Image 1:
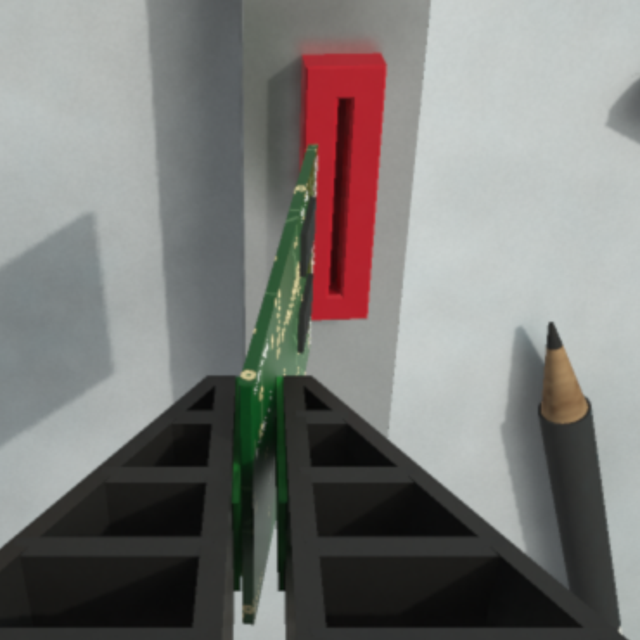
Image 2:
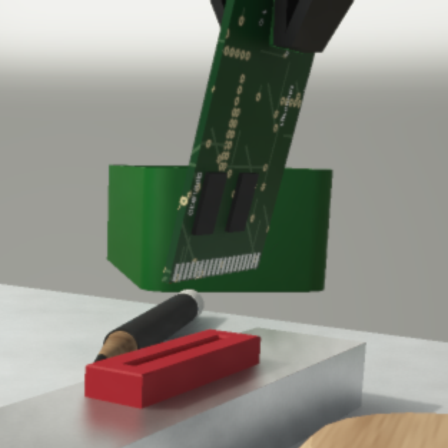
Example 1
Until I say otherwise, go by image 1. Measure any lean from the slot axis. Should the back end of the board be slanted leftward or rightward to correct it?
It should be slanted rightward.

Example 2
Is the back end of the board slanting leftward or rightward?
It slants leftward.

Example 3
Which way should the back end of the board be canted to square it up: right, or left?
It should be canted right.

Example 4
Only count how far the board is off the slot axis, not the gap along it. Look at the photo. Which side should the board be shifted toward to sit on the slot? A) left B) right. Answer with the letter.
B

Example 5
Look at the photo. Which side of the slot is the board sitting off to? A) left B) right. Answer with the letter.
A

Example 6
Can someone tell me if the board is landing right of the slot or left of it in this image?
It's landing left of it.
